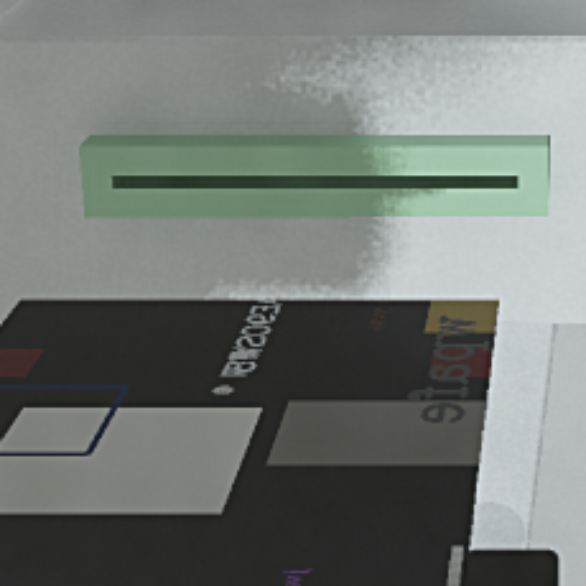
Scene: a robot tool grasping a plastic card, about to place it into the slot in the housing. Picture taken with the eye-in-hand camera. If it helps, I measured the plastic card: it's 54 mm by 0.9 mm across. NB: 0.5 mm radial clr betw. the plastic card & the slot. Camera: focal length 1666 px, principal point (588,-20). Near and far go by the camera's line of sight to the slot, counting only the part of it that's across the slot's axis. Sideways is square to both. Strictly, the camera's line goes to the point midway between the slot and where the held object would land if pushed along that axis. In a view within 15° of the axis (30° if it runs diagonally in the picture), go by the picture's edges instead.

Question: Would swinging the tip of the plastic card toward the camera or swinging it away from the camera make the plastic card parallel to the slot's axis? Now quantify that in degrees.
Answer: 0°
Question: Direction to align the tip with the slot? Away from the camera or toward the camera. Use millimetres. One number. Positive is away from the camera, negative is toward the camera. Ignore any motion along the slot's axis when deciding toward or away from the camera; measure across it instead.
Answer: 0.0
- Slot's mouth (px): (315,182)
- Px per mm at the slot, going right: 7.4
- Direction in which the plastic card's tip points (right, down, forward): [0.00, -0.24, 0.97]
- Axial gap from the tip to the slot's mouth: 38.3 mm
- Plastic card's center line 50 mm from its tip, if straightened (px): (147,556)
